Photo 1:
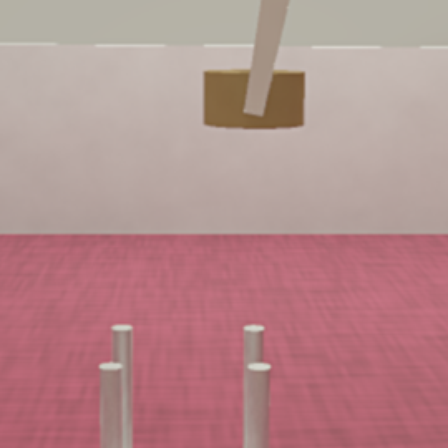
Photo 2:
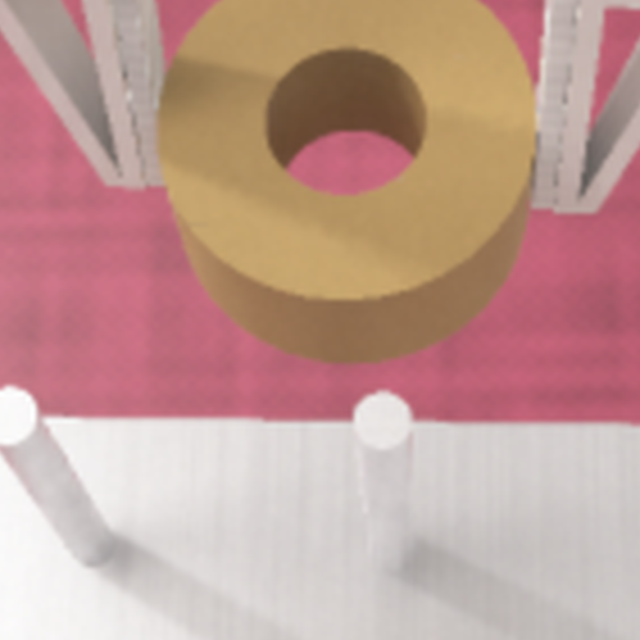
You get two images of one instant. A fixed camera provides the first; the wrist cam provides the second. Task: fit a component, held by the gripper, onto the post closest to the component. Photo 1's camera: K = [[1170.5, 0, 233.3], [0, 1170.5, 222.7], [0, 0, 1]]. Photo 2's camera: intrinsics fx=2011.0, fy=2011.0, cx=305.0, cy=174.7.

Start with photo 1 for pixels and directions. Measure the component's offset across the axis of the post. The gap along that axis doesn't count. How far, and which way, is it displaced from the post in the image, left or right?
2.5 mm left
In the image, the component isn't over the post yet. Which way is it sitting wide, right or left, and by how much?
Left, 2.5 mm
